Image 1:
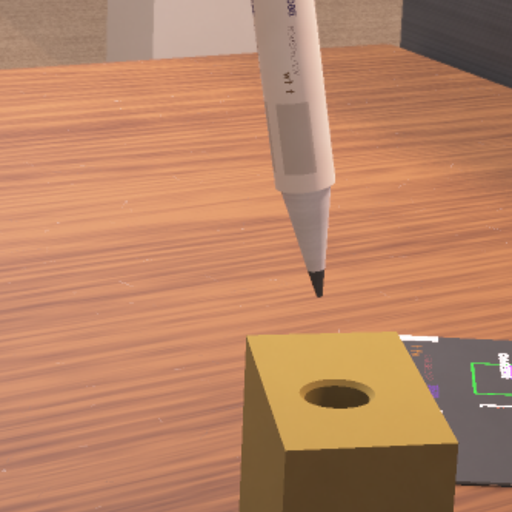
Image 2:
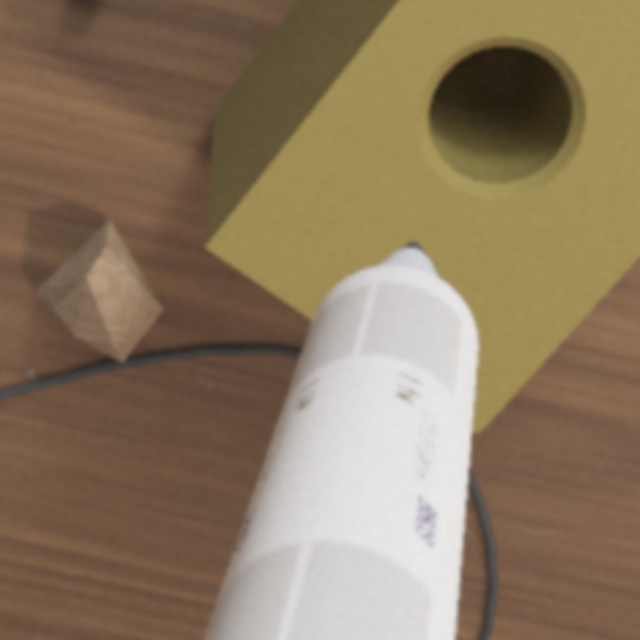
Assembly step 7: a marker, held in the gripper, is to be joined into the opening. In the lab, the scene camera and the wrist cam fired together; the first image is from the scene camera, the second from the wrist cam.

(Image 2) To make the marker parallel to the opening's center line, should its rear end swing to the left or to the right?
right

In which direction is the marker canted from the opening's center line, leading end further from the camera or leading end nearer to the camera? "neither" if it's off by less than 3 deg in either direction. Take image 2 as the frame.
further

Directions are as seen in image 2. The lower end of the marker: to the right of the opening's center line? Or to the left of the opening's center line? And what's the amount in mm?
15.4 mm left

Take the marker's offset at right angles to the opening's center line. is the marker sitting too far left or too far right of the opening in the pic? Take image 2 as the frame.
too far left
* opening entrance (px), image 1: [337, 393]
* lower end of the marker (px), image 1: [319, 296]
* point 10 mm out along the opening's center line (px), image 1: [339, 363]
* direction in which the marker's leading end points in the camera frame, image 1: [0.07, 0.95, 0.31]
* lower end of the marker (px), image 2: [413, 247]
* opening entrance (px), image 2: [501, 119]
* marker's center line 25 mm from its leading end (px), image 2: [399, 313]
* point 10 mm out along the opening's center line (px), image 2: [510, 143]
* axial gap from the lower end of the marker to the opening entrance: 36.7 mm
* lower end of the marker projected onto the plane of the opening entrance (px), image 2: [394, 148]
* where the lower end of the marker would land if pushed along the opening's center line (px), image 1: [313, 410]

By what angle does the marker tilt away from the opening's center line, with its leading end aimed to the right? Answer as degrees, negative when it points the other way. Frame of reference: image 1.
9

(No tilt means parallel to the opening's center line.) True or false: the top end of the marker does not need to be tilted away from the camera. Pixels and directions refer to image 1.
False

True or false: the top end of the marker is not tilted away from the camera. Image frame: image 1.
True
